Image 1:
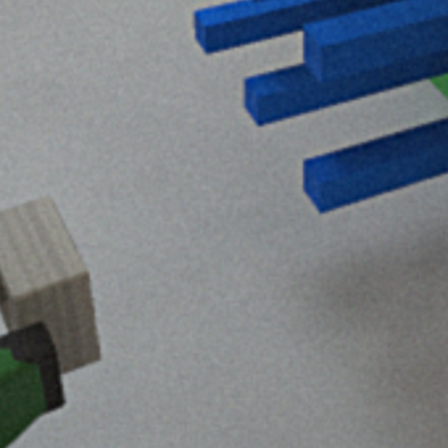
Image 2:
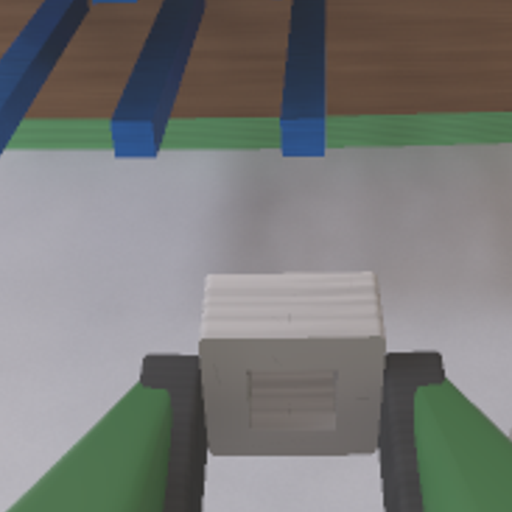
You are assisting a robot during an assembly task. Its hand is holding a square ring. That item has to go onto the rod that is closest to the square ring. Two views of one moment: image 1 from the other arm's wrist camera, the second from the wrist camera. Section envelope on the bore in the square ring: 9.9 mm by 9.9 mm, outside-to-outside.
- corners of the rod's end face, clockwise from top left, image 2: (280, 119), (324, 119), (325, 156), (282, 157)
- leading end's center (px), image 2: (292, 334)
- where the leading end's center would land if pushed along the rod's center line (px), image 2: (302, 157)
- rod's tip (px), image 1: (311, 187)
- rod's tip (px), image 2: (302, 138)
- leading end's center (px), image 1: (75, 276)
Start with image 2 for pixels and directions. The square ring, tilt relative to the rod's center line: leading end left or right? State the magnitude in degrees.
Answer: left, 3°
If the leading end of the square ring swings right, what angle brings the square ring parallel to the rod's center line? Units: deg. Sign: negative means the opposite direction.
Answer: 3
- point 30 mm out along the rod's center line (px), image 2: (296, 256)
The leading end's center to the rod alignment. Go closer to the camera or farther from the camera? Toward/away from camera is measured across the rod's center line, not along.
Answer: closer
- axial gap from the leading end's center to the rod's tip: 41 mm
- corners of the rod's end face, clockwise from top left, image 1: (303, 160), (320, 183), (320, 214), (303, 190)
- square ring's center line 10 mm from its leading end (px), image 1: (12, 299)
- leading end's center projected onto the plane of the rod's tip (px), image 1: (311, 202)
